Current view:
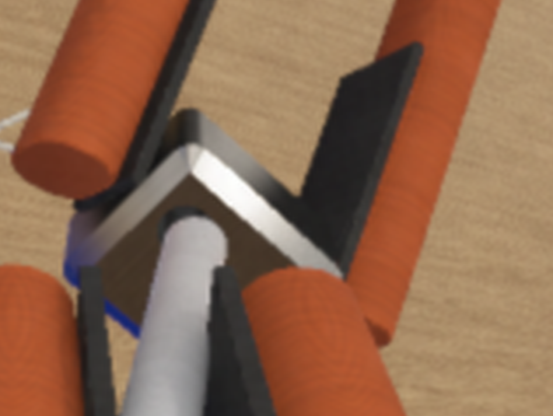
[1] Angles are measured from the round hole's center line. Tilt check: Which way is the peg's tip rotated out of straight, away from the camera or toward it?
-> The tip is rotated 4° away from the camera.
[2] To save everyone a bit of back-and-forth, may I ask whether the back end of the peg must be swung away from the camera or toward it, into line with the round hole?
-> Away
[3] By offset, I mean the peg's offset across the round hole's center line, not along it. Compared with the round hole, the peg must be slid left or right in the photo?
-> Left
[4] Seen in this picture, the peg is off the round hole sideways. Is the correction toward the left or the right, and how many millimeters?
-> Toward the left, 1.0 mm
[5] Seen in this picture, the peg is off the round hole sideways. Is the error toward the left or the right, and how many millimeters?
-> Toward the right, 1.0 mm
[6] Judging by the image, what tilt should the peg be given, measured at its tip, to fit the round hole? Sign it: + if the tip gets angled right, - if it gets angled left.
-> -5°
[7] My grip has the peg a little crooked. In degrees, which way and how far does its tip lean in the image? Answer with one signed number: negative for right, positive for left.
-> -5°
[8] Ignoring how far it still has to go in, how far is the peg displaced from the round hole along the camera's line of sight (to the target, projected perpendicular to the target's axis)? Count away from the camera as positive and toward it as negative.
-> -7.1 mm
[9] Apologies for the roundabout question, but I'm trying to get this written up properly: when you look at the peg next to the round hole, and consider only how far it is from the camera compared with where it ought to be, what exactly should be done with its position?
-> Move it farther from the camera
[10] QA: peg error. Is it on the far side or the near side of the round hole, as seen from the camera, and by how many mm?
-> Near side, 7.1 mm
